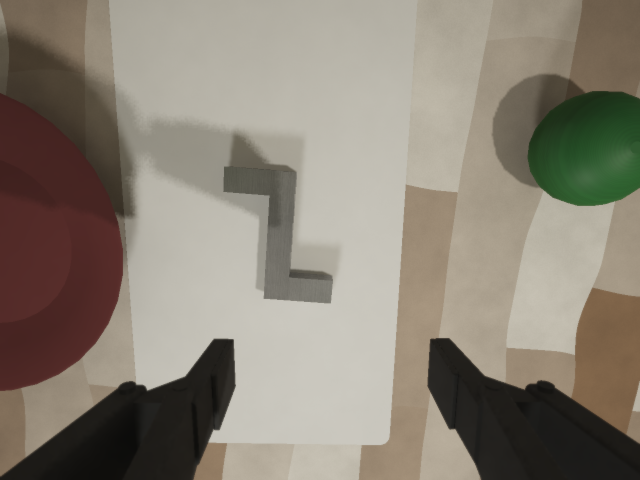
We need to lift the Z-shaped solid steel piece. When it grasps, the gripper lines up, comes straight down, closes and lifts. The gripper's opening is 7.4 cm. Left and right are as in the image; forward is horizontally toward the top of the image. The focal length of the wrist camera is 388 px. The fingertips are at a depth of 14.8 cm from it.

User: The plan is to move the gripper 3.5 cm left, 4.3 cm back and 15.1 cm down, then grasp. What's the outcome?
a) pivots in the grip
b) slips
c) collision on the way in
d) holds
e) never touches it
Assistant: e

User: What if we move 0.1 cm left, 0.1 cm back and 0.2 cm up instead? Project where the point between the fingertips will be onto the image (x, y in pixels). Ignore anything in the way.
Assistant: (329, 367)

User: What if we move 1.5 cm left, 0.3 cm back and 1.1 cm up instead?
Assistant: (291, 387)

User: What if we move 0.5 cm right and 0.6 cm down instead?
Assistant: (344, 354)

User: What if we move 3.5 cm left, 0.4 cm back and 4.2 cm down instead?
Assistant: (256, 327)

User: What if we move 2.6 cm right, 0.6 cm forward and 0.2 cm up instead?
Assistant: (402, 349)

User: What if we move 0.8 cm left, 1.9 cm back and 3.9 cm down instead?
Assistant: (312, 357)

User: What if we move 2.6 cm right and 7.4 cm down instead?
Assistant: (372, 297)

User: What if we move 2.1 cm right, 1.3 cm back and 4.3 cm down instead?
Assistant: (369, 342)
